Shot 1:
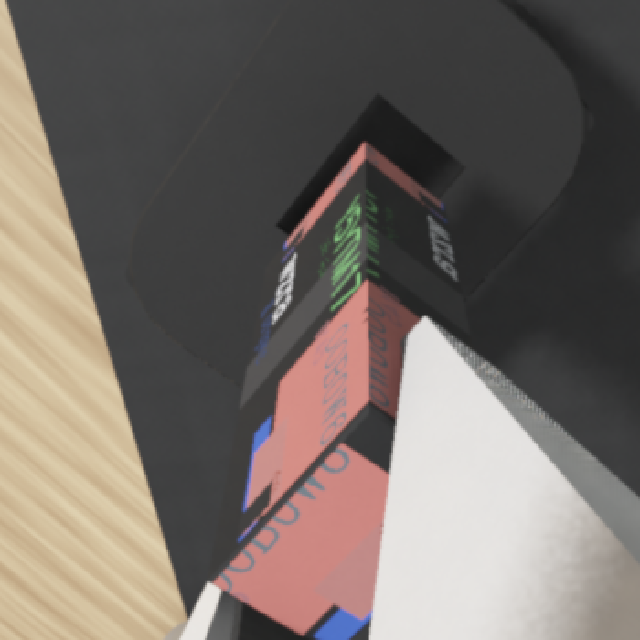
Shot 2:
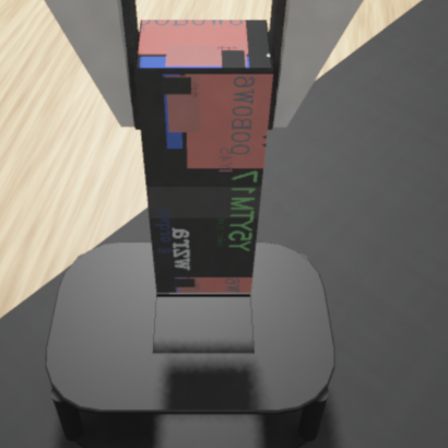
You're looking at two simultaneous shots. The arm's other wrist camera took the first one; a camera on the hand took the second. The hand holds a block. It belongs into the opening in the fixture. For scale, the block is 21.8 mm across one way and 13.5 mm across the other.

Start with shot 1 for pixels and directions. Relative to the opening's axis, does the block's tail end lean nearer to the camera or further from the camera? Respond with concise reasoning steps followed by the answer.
Tip at (353, 236)
50 mm back along its center line: (351, 430)
If it were straight, that would be at (327, 412)
The difference has a component of 14.5 px further from the camera
At about 9.26 px/mm, that's 14.5 / 9.26 = 1.6 mm
Its tail end leans asin(1.6 / 50) = 2° that way, so its tip points nearer to the camera
Answer: further
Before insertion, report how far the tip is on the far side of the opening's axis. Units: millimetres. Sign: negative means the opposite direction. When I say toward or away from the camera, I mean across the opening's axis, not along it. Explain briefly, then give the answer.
Shot 1: tip at (353, 236), opening at (369, 197)
Shot 2: tip at (203, 268), opening at (203, 322)
Let g be the gap along the axis, d the offset away from shot 1's camera, and s the offset to the right in shot 1
s ≈ -1.4 mm
In shot 1 it looks 5.3 mm out along the axis: 0.29 g + 0.96 d + 0.01 s = 5.3
In shot 2 it looks 12.2 mm out along the axis: 0.51 g - 0.44 d - 0.74 s = 12.2
Solving: g = 21.2 mm, d = -0.9 mm
Answer: -0.9
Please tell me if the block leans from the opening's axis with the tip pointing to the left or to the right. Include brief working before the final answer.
Tip at (353, 236)
50 mm back along its center line: (351, 430)
If it were straight, that would be at (327, 412)
The difference has a component of 26.7 px to the right
At about 10.56 px/mm, that's 26.7 / 10.56 = 2.5 mm
Its tail end leans asin(2.5 / 50) = 3° that way, so its tip points to the left
Answer: left
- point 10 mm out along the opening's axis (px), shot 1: (366, 217)
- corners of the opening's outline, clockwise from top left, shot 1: (377, 92), (466, 167), (361, 291), (275, 225)
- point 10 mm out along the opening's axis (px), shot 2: (203, 300)
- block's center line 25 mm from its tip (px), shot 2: (203, 203)
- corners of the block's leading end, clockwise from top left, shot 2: (159, 244), (248, 244), (251, 293), (156, 293)
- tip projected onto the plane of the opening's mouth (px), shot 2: (203, 316)
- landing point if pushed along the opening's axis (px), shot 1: (360, 190)
